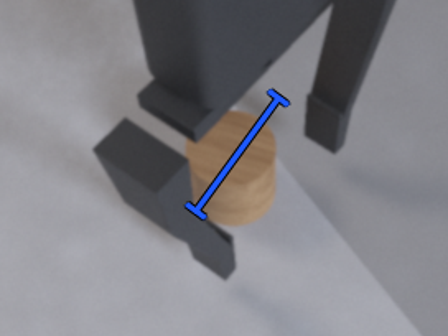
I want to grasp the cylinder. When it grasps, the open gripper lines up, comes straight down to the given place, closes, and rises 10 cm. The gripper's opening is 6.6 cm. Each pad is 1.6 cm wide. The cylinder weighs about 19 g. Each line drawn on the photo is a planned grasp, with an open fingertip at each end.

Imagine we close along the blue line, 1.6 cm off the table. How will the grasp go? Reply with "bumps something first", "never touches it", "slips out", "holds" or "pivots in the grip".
holds
